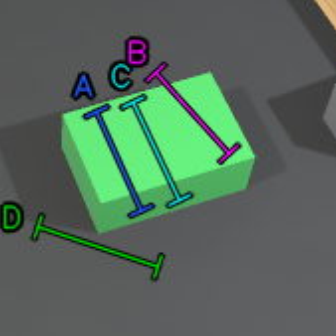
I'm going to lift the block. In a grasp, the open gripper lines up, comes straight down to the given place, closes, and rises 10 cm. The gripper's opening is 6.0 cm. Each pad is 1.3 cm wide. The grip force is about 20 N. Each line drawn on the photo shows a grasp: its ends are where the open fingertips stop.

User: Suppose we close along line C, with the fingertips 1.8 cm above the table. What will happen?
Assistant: It's held firmly, and lifts cleanly.
